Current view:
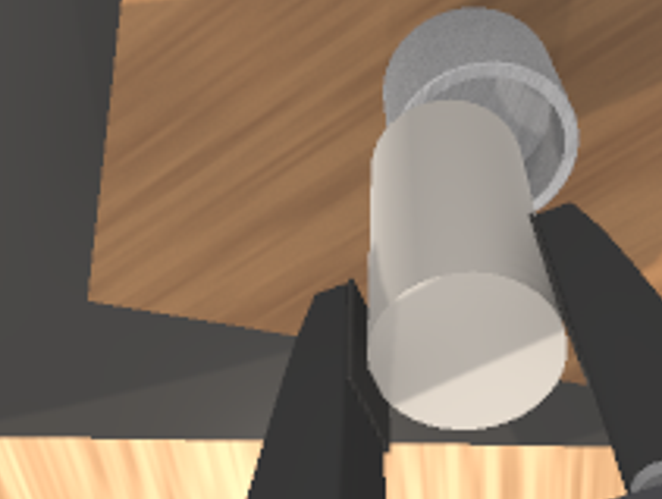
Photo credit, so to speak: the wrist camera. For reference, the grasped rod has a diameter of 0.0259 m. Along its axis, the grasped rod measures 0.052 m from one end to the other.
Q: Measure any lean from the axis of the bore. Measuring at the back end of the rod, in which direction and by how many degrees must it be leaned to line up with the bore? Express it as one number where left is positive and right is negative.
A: -2°
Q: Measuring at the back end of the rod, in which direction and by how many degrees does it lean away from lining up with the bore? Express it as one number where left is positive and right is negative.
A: +2°
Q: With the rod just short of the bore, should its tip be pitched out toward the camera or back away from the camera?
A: Out toward the camera
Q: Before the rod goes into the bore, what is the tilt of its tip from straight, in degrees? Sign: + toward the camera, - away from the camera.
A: -2°
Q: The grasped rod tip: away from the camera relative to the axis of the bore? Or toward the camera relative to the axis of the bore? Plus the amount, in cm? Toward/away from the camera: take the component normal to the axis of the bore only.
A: toward, 0.24 cm
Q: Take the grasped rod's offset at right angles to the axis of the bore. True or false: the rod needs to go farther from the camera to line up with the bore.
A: True
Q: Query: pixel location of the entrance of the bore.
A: (484, 151)
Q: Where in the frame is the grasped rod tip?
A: (446, 169)
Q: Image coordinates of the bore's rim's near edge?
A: (468, 79)
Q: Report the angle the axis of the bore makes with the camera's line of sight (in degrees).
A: 30 degrees
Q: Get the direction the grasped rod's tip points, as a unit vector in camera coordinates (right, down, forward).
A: [0.02, -0.55, 0.84]
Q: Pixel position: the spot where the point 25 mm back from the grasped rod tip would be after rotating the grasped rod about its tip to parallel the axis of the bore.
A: (463, 250)
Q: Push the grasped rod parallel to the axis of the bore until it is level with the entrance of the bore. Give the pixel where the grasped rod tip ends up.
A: (442, 149)
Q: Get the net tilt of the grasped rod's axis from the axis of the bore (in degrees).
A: 3 degrees
